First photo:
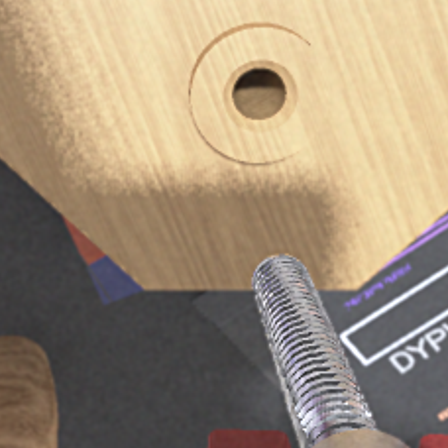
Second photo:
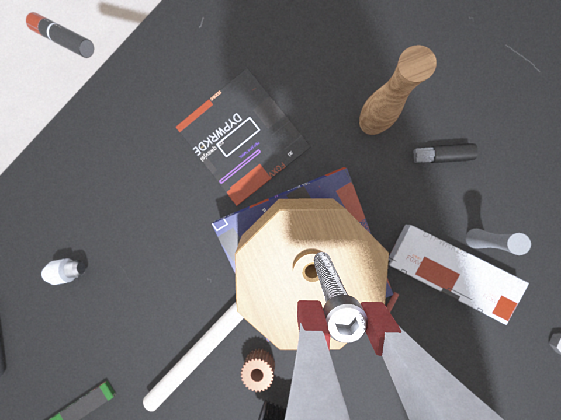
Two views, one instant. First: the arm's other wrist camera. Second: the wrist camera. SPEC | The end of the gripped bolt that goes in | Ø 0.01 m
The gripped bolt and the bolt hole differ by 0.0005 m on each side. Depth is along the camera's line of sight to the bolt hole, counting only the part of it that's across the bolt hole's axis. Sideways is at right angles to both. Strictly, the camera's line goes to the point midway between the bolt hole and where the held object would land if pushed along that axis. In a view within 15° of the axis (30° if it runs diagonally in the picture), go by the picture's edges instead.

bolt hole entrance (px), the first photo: [260, 96]
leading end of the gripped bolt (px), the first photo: [279, 279]
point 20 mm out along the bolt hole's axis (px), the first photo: [273, 123]
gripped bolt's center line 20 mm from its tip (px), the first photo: [300, 334]
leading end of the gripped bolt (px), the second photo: [321, 259]
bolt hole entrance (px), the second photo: [312, 272]
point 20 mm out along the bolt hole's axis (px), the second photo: [316, 284]
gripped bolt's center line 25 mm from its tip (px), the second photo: [328, 277]
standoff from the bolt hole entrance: 36.0 mm
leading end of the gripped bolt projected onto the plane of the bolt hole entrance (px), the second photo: [313, 241]
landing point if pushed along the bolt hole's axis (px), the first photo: [255, 206]

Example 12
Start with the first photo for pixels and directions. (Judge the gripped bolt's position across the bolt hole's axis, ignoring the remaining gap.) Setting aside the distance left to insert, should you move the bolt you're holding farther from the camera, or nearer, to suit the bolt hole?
Nearer

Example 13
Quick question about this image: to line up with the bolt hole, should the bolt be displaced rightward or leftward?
It should be displaced rightward.

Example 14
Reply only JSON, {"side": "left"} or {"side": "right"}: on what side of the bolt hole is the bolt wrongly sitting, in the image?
{"side": "left"}
